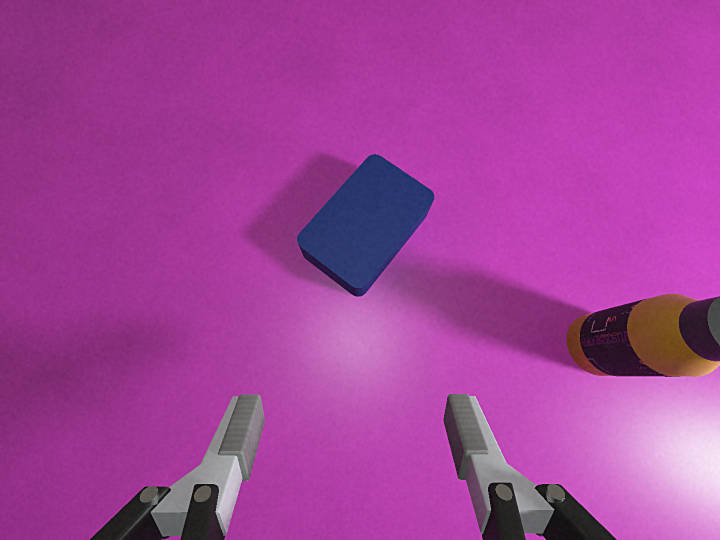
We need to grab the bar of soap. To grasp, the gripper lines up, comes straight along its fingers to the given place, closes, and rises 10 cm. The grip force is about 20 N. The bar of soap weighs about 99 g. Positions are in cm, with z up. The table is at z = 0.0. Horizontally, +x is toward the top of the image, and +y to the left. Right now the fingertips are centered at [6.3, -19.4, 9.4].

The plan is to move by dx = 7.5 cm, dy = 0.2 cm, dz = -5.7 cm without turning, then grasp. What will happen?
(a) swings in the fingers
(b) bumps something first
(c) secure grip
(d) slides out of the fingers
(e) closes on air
e
